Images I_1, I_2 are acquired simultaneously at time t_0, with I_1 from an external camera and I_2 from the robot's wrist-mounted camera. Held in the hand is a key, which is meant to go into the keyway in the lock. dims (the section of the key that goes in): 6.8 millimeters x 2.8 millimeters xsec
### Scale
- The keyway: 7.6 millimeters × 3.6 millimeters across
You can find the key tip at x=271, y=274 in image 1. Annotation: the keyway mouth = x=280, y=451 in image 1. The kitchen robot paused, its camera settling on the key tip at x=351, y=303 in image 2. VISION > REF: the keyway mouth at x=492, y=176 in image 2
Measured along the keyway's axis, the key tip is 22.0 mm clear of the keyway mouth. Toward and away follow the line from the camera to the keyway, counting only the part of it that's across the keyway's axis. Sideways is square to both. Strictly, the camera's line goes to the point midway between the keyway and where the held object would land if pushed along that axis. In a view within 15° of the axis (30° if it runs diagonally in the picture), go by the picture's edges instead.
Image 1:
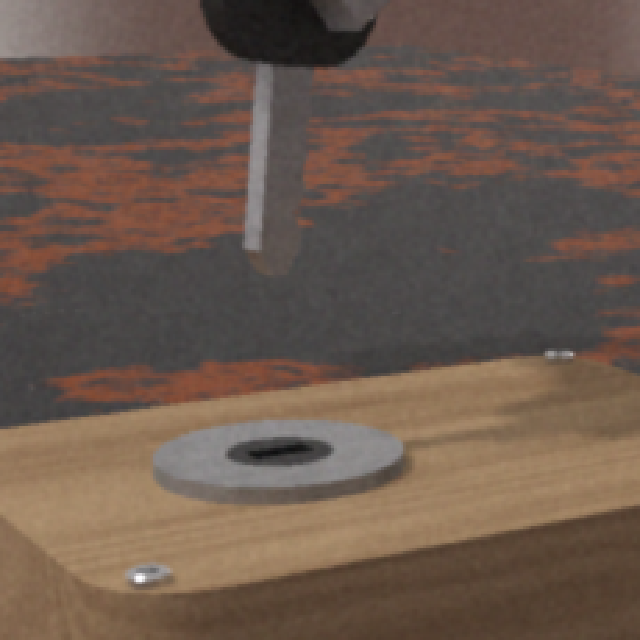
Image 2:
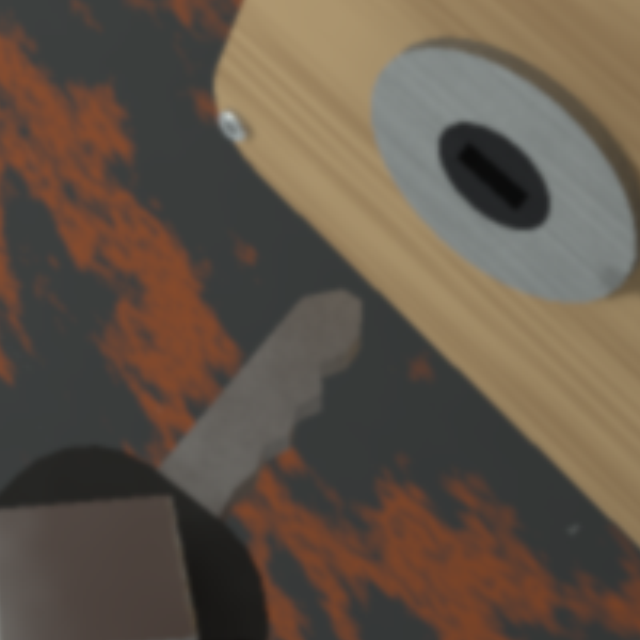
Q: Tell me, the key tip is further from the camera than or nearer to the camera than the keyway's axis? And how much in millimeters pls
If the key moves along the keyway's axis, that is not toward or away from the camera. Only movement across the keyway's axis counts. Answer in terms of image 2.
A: nearer, 0.2 mm
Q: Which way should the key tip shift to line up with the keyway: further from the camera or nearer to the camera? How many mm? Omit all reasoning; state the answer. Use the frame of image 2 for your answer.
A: further, 0.2 mm
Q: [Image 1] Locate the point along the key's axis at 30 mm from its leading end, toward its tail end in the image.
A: x=290, y=21
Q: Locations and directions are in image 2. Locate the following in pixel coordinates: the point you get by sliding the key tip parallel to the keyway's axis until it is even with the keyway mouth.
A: x=491, y=173
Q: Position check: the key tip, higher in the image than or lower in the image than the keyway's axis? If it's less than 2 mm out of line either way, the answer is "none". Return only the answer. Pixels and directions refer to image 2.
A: none
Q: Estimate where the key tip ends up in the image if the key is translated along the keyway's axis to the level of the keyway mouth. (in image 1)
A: x=277, y=451
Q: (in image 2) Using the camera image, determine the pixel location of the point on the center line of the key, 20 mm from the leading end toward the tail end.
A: x=223, y=461
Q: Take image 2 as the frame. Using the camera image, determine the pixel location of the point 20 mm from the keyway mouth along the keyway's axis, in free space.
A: x=366, y=293
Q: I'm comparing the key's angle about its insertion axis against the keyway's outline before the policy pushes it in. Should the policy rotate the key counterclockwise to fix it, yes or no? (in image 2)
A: No.
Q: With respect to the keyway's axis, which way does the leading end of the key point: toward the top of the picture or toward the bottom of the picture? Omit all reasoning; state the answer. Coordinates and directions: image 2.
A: up
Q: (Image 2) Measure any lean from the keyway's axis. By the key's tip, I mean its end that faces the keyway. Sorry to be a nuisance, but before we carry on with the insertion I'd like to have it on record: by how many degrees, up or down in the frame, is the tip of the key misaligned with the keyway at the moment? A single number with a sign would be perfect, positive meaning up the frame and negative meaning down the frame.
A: +6°
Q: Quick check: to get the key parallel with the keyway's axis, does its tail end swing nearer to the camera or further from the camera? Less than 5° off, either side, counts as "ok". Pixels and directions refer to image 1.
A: ok
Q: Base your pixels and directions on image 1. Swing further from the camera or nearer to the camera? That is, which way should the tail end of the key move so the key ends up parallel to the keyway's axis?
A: nearer
